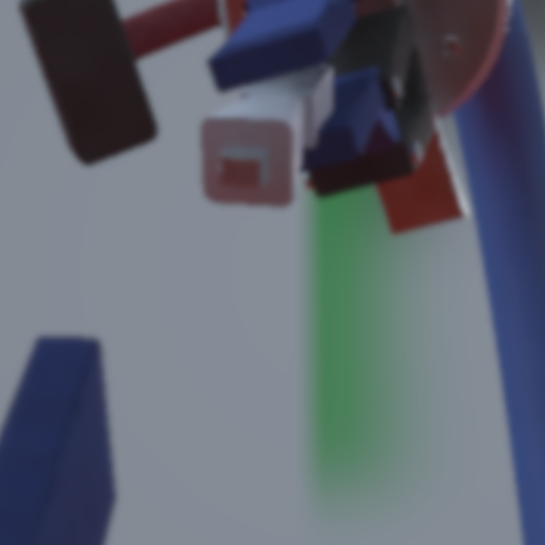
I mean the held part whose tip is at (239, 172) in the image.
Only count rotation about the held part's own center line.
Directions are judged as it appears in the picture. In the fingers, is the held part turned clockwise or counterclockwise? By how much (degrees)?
Clockwise, 19°
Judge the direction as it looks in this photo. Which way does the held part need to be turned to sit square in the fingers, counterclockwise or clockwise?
Counterclockwise
